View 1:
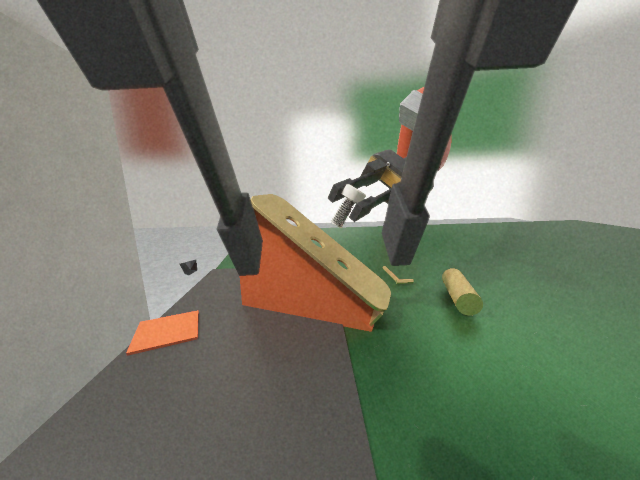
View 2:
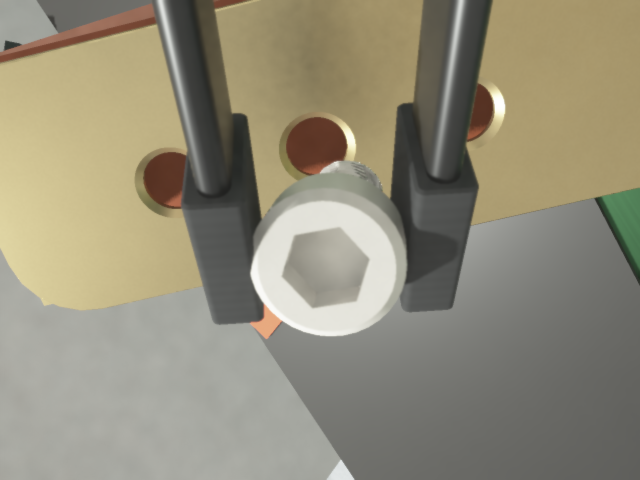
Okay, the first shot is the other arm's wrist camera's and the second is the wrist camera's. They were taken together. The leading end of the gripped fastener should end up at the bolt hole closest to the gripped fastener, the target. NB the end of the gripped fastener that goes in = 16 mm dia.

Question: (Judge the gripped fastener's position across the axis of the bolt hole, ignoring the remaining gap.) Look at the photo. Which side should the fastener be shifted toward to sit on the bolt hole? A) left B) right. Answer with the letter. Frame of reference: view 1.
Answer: A

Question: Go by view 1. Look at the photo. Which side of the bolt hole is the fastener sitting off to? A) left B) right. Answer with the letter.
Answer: B

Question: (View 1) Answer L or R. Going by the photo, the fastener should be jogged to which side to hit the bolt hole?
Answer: L

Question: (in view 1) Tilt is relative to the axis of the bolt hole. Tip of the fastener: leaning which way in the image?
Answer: Right

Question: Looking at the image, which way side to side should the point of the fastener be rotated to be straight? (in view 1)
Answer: Left

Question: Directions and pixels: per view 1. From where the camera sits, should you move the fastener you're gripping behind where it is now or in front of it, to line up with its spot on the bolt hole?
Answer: Behind

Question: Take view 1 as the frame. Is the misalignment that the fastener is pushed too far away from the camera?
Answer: No

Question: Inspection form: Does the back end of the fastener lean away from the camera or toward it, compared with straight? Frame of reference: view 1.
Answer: The back end leans 10° away from the camera.

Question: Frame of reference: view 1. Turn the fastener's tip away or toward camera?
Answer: away

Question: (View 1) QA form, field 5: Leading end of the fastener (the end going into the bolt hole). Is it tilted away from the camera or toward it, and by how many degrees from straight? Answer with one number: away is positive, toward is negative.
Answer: -10°
